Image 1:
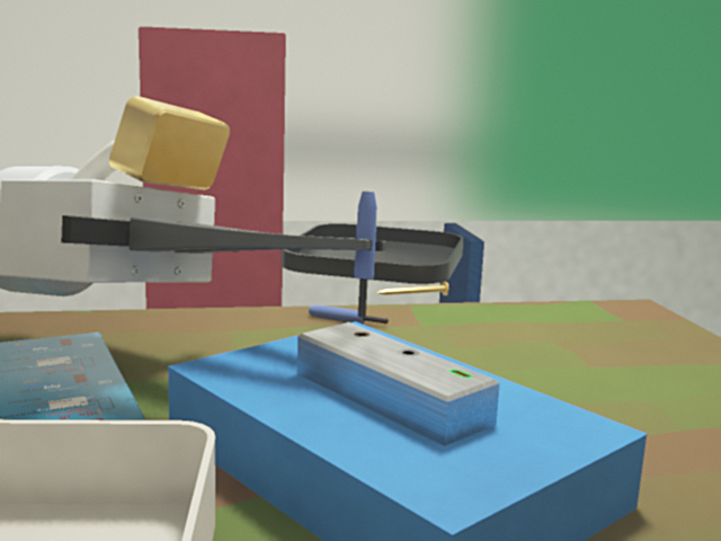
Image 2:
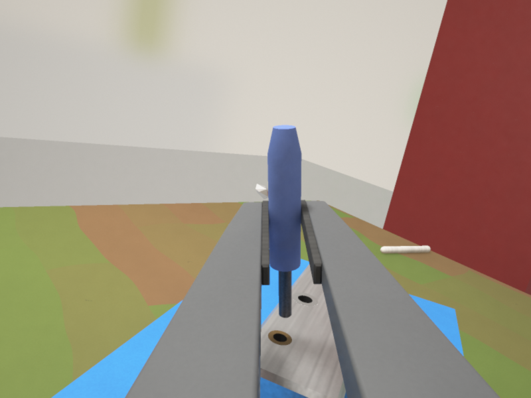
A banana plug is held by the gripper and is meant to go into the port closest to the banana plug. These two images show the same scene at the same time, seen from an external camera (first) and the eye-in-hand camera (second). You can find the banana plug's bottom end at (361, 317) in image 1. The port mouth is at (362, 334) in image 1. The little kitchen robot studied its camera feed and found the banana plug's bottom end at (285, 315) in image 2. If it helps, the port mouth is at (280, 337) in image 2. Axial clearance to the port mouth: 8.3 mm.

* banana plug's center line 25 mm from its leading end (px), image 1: (364, 263)
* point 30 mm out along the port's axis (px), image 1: (364, 272)
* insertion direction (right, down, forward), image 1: [-0.04, 0.97, 0.25]
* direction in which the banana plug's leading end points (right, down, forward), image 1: [-0.05, 1.00, 0.02]
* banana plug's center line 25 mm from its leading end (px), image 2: (284, 242)
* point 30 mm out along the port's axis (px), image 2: (300, 250)
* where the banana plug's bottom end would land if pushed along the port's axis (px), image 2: (279, 338)
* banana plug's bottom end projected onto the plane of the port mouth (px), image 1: (361, 334)
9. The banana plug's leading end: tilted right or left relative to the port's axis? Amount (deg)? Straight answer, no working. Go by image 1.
1 degree left
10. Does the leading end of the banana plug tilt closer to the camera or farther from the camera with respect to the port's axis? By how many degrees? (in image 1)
13 degrees closer
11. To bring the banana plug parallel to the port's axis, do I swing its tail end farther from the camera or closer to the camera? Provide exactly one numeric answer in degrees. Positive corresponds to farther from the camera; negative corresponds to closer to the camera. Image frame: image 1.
-13
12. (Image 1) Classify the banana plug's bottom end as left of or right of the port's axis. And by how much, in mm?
0.4 mm left
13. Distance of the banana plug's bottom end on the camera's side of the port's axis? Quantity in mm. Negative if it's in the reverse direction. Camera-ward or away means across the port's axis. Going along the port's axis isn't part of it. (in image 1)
-0.3
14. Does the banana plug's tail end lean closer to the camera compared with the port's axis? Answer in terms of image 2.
yes
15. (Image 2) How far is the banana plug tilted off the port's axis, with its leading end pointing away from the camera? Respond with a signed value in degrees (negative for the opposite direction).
7
